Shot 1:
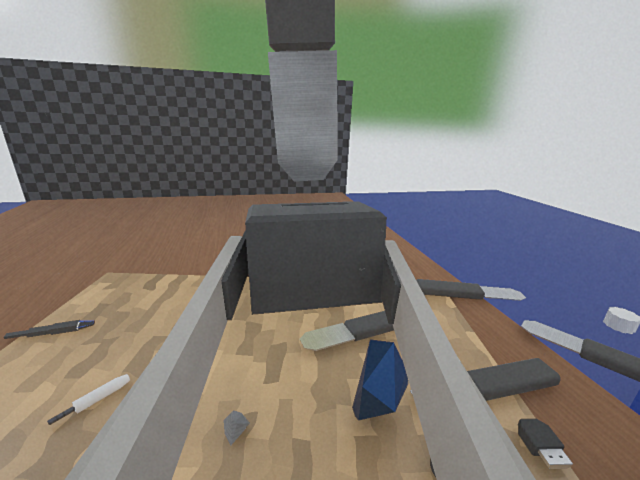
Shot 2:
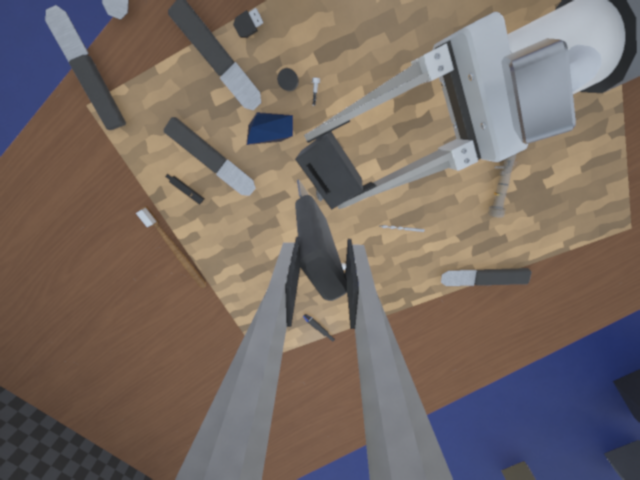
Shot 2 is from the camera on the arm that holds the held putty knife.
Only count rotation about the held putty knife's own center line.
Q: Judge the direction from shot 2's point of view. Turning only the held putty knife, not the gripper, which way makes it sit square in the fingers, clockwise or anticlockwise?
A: clockwise

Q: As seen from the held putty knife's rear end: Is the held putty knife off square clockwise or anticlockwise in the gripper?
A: anticlockwise

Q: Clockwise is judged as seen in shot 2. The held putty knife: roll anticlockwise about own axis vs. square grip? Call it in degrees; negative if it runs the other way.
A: 32
